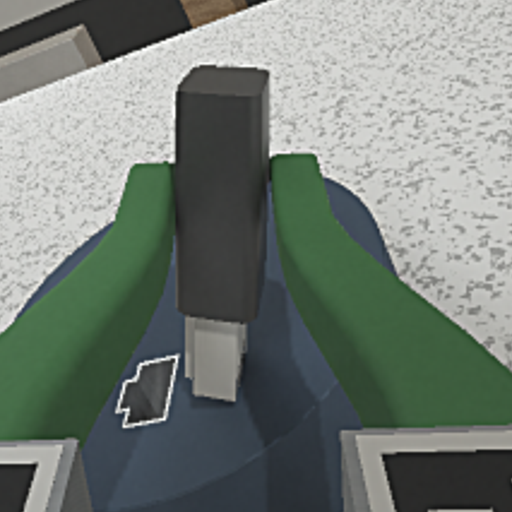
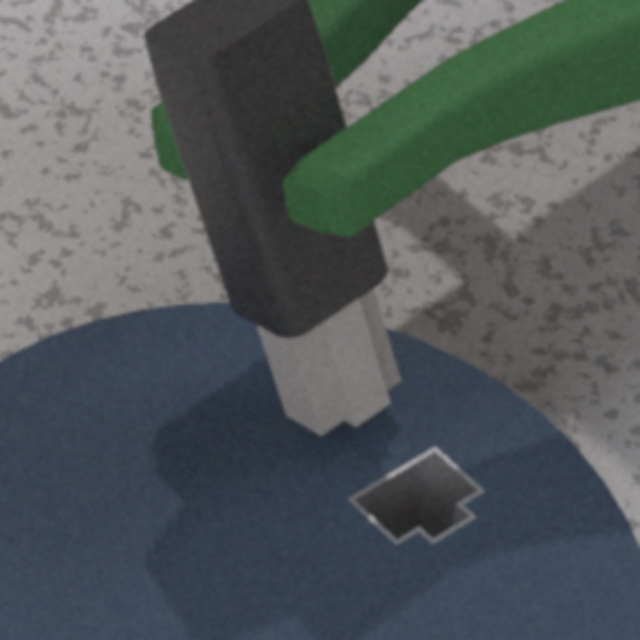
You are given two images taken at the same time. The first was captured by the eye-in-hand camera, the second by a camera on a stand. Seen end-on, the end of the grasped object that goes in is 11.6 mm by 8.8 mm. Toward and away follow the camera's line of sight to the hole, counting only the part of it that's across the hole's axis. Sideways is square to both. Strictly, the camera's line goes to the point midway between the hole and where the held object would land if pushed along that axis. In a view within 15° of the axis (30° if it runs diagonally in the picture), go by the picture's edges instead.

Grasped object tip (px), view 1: [221, 372]
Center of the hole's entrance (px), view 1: [151, 390]
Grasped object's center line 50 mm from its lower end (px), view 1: [225, 81]
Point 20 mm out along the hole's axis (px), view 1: [101, 302]
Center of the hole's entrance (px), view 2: [416, 495]
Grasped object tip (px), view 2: [344, 400]
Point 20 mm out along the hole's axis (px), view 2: [443, 372]
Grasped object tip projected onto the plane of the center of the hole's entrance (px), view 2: [341, 412]
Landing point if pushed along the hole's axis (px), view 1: [226, 381]

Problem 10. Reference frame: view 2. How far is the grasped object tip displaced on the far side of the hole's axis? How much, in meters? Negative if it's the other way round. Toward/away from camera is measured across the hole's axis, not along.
+0.0102

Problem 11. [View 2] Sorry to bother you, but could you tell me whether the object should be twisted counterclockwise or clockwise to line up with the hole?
Counterclockwise

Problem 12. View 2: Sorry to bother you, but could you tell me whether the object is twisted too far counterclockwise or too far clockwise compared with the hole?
Clockwise

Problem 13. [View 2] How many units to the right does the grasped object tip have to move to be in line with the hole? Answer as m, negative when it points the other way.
+0.0099

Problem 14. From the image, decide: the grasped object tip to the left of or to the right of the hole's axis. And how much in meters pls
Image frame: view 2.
Left, 0.0099 m

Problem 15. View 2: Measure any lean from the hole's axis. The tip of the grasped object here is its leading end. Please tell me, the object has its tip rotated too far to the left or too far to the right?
Too far to the right.

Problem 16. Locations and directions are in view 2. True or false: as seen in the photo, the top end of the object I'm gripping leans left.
True

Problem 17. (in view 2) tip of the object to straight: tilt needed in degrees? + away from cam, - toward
+9°

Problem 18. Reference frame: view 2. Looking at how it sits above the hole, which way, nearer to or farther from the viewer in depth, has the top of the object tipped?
Away from the viewer
